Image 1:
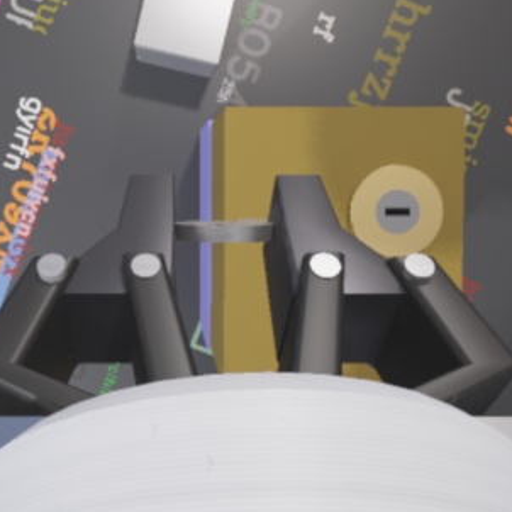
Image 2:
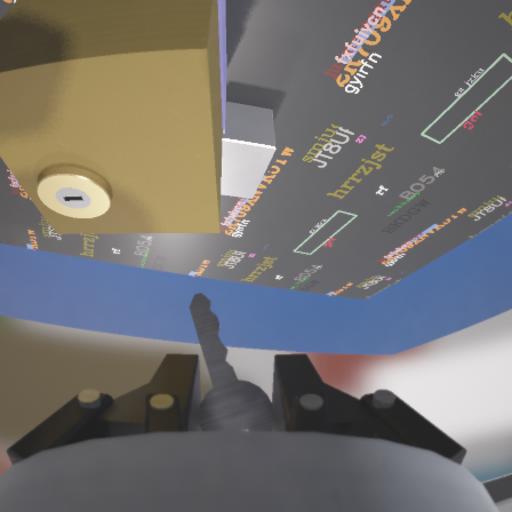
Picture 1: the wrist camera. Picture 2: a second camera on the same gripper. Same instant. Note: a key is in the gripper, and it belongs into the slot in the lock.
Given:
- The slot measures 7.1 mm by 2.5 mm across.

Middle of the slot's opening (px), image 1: (397, 211)
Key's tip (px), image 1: (256, 223)
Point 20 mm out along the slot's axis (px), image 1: (424, 215)
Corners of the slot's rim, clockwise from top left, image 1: (385, 207), (410, 207), (410, 216), (384, 216)
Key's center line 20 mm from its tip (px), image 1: (239, 227)
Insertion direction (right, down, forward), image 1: [0.00, -0.05, 1.00]
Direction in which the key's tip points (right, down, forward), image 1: [0.31, -0.04, 0.95]
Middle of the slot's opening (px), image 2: (73, 198)
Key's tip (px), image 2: (198, 294)
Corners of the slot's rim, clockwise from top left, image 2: (62, 196), (81, 196), (83, 200), (65, 200)
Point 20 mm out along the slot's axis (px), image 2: (60, 251)
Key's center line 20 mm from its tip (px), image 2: (219, 364)
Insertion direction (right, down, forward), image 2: [0.00, -0.89, 0.46]
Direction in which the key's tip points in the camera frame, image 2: [-0.31, -0.85, 0.43]
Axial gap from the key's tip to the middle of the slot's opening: 33.8 mm
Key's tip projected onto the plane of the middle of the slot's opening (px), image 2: (203, 193)
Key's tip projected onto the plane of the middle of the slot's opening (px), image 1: (239, 216)
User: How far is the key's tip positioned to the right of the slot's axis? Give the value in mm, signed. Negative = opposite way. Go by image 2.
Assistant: 41.9
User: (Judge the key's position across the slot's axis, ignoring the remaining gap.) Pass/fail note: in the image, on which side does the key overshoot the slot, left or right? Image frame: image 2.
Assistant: Right
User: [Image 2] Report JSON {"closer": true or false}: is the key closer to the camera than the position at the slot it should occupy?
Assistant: {"closer": true}
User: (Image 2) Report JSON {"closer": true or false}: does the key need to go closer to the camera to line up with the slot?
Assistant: {"closer": false}
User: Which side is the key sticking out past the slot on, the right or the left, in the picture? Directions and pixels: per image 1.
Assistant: left
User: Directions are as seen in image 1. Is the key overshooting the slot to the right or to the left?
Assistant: left
